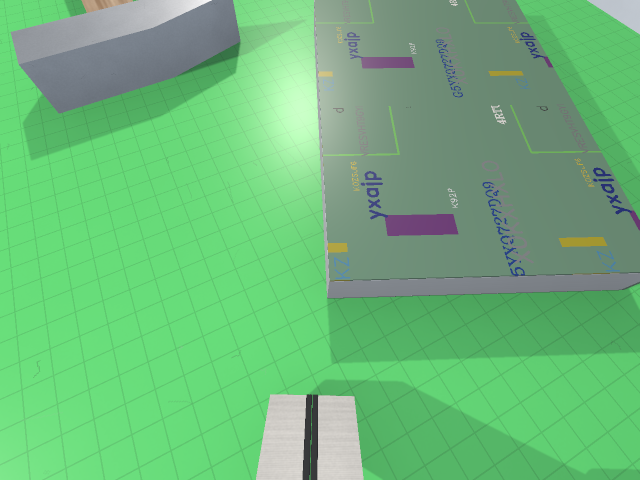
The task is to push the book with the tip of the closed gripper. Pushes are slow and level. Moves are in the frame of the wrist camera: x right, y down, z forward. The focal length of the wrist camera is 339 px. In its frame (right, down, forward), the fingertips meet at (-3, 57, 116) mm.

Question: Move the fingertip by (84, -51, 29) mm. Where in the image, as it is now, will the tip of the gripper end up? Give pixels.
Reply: (510, 254)

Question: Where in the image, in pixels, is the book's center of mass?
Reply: (440, 116)

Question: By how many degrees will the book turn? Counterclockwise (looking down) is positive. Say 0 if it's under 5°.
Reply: 11

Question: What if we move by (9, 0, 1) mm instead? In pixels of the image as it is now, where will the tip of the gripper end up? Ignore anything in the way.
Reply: (337, 405)

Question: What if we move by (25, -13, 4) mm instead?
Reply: (384, 364)

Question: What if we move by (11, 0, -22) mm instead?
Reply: (351, 447)
